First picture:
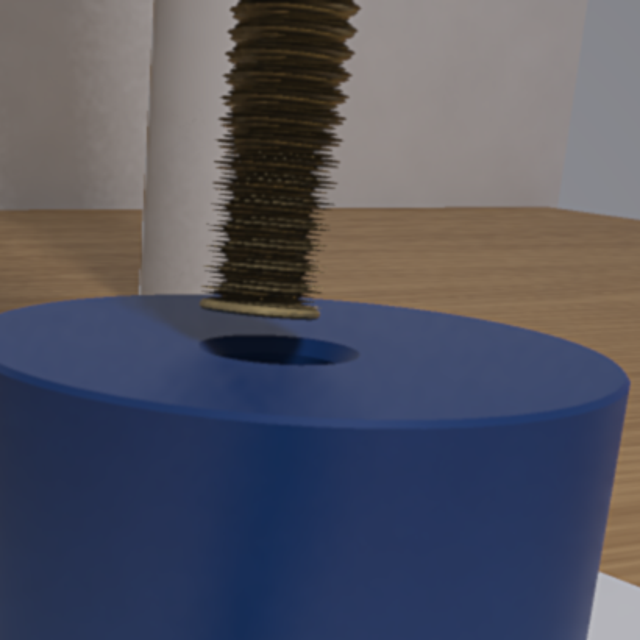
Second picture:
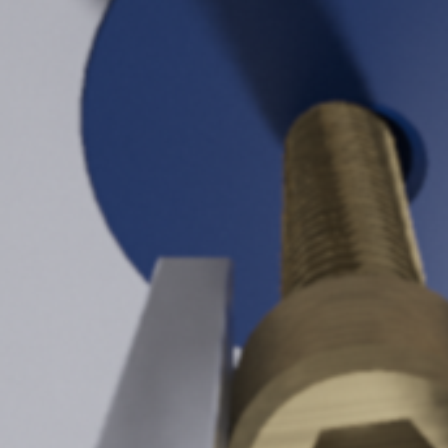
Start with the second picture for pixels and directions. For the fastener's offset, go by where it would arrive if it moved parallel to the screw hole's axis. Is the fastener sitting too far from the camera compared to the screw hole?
No

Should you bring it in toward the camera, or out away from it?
Out away from it

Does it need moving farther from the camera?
Yes.

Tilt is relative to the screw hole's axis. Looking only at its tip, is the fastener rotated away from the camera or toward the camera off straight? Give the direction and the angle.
Away from the camera, 6.3°

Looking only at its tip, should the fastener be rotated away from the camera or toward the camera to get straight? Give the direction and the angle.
Toward the camera, 6.3°

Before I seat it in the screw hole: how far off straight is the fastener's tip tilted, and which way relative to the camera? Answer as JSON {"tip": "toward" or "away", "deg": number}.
{"tip": "away", "deg": 6.3}

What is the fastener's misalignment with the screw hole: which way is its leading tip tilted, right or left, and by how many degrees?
Left, 2.1 degrees

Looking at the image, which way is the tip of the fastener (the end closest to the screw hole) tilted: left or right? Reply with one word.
left

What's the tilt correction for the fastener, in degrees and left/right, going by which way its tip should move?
2.1° right

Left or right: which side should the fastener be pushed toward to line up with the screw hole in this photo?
right

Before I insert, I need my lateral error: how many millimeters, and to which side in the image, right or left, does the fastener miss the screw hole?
3 mm, left

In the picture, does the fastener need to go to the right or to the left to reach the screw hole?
It needs to go to the right.
